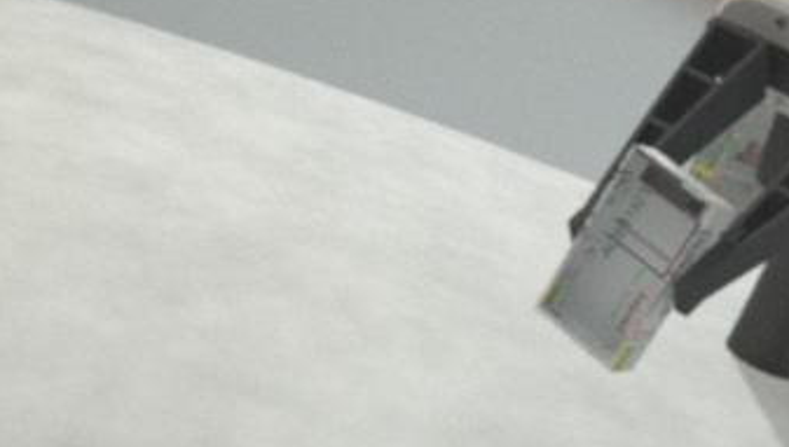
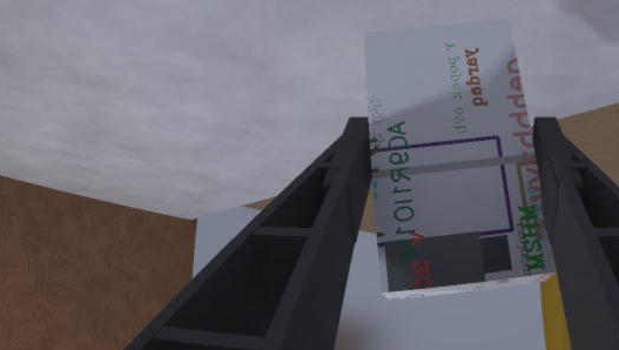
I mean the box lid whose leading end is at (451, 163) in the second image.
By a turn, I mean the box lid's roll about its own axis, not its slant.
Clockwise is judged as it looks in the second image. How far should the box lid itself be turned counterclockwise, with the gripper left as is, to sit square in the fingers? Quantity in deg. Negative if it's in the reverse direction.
-6.7
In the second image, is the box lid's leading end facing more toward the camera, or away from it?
away
